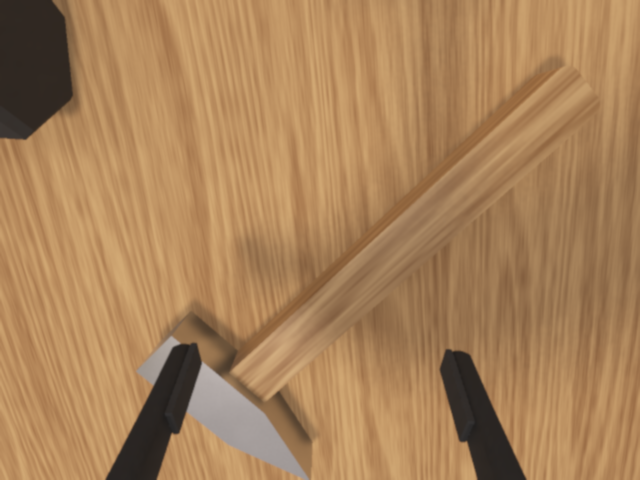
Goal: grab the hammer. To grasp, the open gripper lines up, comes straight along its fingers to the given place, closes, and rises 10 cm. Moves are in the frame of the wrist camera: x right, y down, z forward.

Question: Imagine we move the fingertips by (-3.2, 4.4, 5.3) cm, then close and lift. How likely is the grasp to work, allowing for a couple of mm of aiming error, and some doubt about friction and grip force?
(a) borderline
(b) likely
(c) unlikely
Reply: a

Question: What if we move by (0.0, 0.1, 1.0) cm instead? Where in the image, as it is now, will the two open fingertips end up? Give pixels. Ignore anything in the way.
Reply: (208, 346) and (431, 352)

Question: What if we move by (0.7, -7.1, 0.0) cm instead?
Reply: (221, 124) and (463, 129)

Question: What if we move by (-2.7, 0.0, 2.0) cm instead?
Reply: (142, 335) and (348, 341)

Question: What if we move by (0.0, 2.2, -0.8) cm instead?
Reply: (192, 437) and (450, 444)

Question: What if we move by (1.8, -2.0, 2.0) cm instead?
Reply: (267, 280) and (473, 285)

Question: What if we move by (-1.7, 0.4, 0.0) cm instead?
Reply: (145, 366) and (386, 372)
